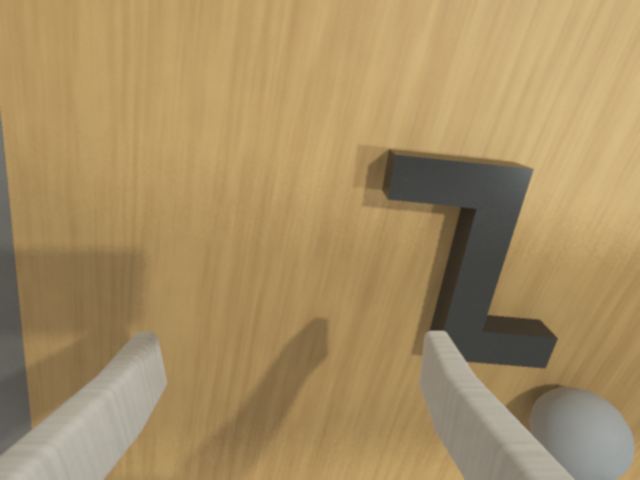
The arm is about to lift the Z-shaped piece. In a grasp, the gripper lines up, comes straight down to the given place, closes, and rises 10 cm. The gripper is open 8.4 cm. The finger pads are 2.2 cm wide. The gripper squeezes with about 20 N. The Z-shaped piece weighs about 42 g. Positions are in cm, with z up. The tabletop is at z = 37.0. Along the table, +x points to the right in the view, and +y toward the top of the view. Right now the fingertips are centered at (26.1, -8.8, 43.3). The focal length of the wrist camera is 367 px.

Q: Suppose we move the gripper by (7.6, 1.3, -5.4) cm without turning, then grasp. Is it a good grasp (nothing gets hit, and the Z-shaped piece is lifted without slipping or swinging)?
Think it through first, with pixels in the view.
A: Open fingertips: (376, 255) and (565, 254)
Their height above the table: 0.9 cm
Way in: clear.
The fingers overlap it by 0.6 cm from their tips.
Width at the pads: 1.8 cm
Once gripped, the pads press on it head-on.
Weight: about 42 g
Center of mass: (472, 266), 0.7 cm horizontally from the middle of where it's gripped
The pads can hold that.
Answer: Yes.

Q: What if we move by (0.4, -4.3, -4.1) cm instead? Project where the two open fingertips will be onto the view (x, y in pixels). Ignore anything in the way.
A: (219, 373) and (397, 373)

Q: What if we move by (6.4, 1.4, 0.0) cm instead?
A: (363, 325) and (635, 324)
